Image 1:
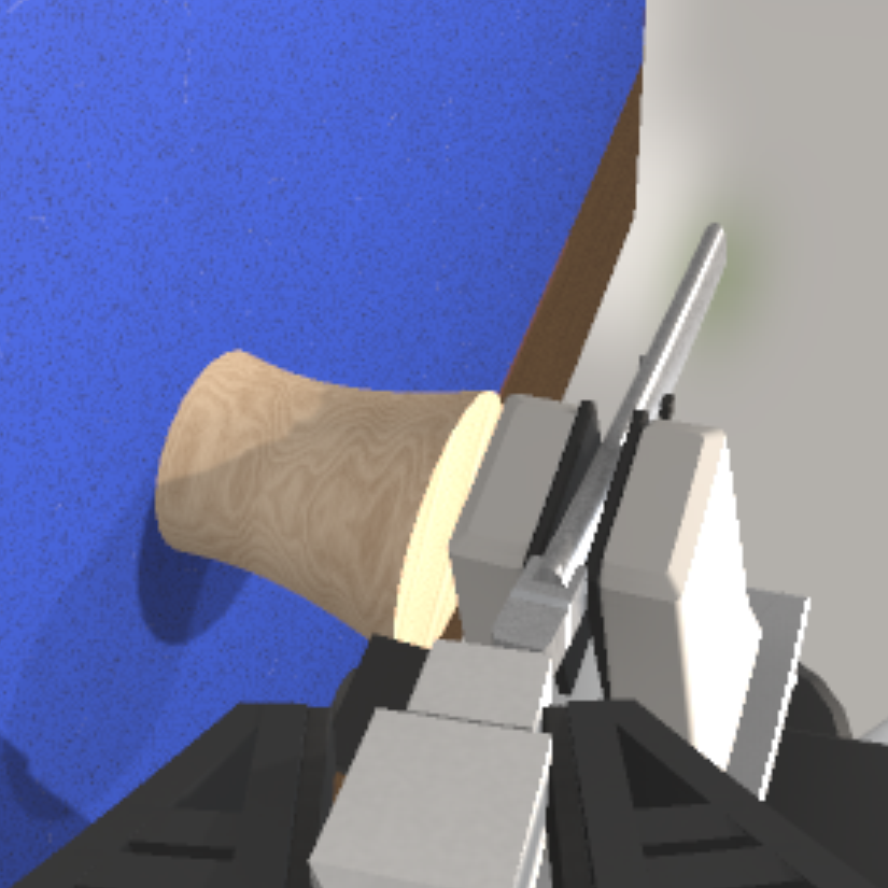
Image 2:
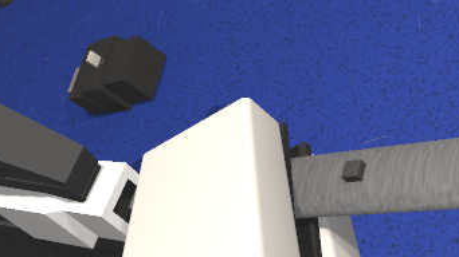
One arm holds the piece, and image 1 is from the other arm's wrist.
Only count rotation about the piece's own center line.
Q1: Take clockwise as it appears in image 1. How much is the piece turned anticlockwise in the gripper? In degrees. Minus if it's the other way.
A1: 0
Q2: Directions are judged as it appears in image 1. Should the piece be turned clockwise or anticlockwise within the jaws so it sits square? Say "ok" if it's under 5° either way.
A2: ok
